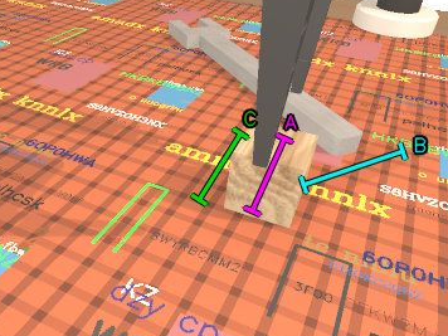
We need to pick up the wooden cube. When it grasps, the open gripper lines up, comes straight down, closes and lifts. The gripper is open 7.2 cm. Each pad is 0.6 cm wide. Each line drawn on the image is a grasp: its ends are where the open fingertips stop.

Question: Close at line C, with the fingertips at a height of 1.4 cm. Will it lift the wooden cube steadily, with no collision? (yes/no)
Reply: no
